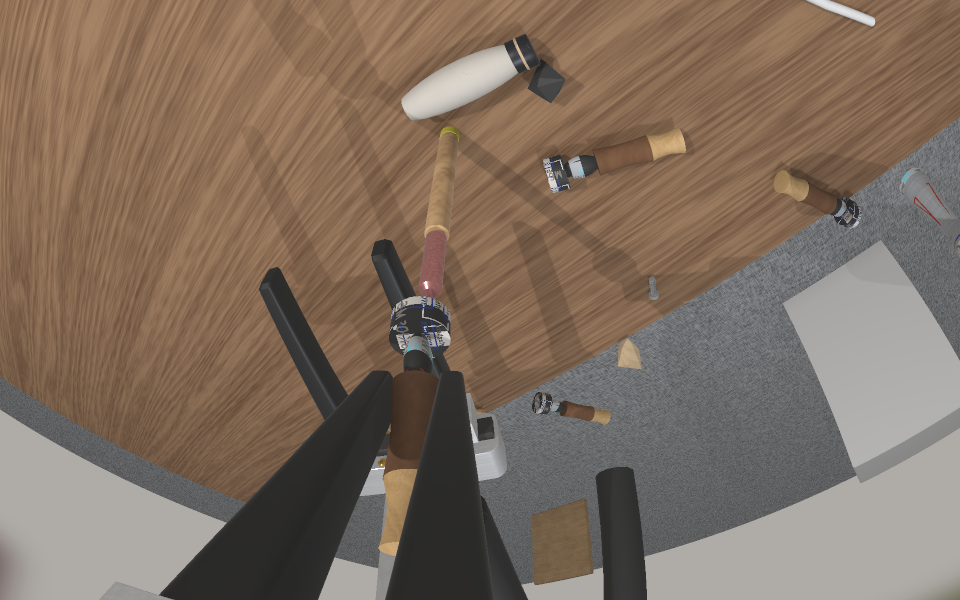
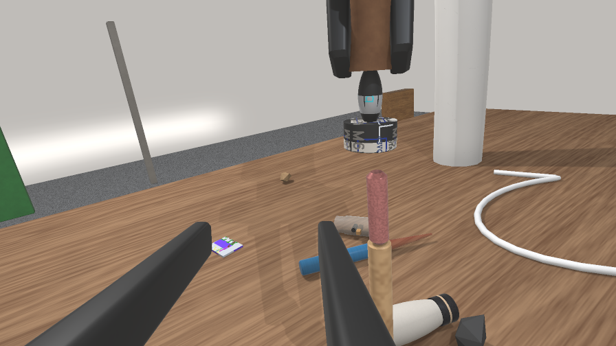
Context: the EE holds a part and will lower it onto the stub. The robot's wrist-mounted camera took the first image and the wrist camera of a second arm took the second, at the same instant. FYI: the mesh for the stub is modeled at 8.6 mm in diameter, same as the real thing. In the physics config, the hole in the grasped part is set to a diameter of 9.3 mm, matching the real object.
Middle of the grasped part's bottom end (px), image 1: (421, 316)
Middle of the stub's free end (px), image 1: (429, 293)
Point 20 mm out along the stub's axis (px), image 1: (425, 336)
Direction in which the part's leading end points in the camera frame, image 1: [-0.03, -0.70, 0.71]
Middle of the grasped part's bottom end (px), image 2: (369, 147)
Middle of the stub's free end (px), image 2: (376, 171)
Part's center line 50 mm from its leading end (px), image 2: (370, 9)
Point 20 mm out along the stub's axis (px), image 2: (374, 123)
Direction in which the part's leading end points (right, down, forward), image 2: [0.05, 0.95, 0.30]
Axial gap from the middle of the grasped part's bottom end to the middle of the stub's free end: 10.7 mm
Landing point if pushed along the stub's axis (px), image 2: (371, 172)
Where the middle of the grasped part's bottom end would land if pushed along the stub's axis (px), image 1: (423, 294)

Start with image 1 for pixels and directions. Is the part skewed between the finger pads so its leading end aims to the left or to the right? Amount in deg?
Left, 1.5 degrees

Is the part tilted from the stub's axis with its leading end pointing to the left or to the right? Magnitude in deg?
Left, 2.1 degrees

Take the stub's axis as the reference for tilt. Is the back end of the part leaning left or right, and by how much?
Right, 2.1°

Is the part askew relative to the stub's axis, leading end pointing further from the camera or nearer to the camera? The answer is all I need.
Further

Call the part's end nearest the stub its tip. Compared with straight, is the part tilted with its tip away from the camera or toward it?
It's tilted with its tip away from the camera.

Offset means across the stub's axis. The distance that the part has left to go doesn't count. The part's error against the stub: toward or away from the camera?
Away

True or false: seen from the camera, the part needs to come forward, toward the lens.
True
